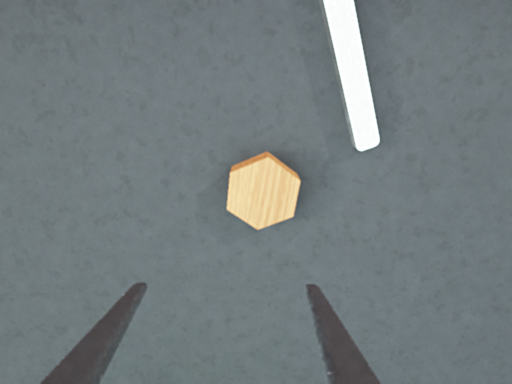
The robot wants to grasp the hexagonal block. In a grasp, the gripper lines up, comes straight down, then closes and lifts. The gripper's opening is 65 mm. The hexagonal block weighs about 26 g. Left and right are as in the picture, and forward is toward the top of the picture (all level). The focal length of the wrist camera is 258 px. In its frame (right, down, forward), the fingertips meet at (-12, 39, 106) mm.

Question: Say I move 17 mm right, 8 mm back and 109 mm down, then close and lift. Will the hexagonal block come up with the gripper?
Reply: Yes

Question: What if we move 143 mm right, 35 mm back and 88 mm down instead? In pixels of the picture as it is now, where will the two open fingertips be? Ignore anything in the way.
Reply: (380, 238) and (462, 239)

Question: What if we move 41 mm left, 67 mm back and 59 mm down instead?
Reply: (136, 300) and (227, 301)

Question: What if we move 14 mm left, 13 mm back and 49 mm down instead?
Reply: (158, 243) and (266, 244)
